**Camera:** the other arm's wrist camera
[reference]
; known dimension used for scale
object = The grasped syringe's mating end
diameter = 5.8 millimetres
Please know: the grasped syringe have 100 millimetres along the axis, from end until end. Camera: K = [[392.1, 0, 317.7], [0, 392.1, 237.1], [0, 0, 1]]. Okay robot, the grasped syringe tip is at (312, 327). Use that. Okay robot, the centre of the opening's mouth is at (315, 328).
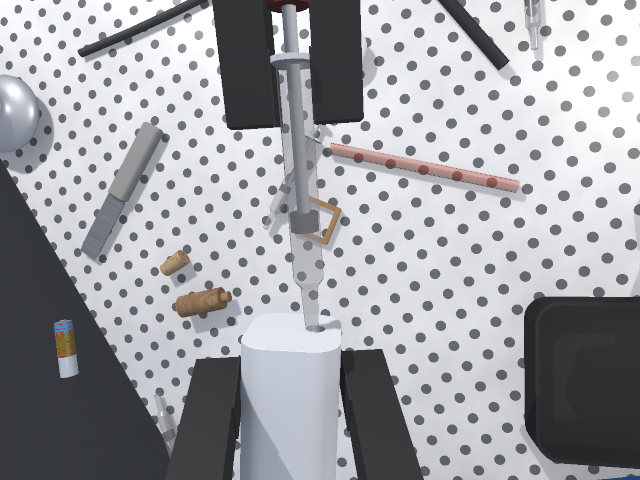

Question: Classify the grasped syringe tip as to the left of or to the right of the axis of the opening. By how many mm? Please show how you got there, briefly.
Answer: Tip at (312, 327), opening at (315, 328)
Gap along the axis ≈ 0.5 mm
Pushed straight in, it lands at (312, 328)
Its miss has a component of 3.3 px to the left
Scale that way ≈ 2.92 px/mm
Offset = 3.3 / 2.92 = 1.1 mm
So: 1.1 mm left
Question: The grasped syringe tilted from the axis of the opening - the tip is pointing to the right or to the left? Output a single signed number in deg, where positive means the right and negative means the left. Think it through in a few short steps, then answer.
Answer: Tip at (312, 327)
50 mm back along its center line: (301, 181)
If it were straight, that would be at (316, 179)
The difference has a component of 14.7 px to the left
At about 3.14 px/mm, that's 14.7 / 3.14 = 4.7 mm
Its tail end leans asin(4.7 / 50) = 5° that way, so its tip points to the right
So: 5
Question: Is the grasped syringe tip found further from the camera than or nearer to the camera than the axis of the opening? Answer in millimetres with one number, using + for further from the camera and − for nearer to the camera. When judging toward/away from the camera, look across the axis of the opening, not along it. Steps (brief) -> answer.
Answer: Tip at (312, 327), opening at (315, 328)
Gap along the axis ≈ 0.5 mm
Pushed straight in, it lands at (312, 328)
Its miss has a component of 0.1 px further from the camera
Scale that way ≈ 1.04 px/mm
Offset = 0.1 / 1.04 = 0.1 mm
So: 0.1
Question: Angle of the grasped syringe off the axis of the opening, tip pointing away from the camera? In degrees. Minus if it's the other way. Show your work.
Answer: If it were straight, the grasped syringe would be seen about 70° from end-on
It's seen about 62° from end-on
Its tail end leans 70 - 62 = 8° nearer to the camera, so its tip points further from the camera
So: 8
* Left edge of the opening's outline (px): (305, 328)
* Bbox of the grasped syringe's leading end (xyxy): [305, 323, 318, 330]
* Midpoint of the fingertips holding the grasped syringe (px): (297, 125)
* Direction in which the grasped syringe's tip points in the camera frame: [0.06, 0.96, 0.26]
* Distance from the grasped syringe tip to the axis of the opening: 1.1 mm
